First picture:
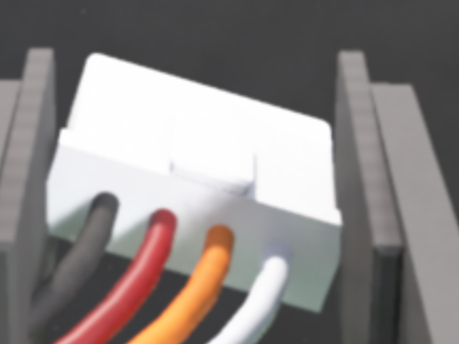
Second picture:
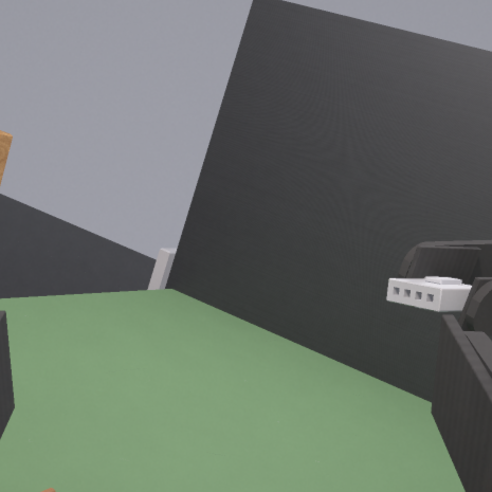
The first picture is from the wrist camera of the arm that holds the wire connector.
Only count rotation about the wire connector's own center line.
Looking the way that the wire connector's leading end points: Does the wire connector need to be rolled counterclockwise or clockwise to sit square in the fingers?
Counterclockwise
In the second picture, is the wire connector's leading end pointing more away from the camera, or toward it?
Toward
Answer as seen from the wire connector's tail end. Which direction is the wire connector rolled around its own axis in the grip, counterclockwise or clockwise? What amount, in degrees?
17° clockwise
